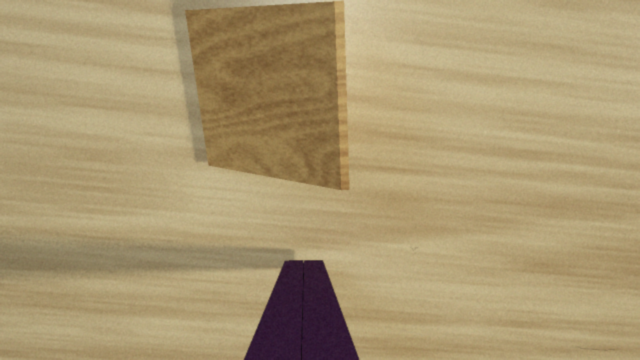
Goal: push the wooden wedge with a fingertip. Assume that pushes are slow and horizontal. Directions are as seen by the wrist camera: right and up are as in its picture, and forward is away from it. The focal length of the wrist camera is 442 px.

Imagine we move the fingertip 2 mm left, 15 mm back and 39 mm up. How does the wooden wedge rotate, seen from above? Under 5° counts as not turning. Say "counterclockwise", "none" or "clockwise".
none
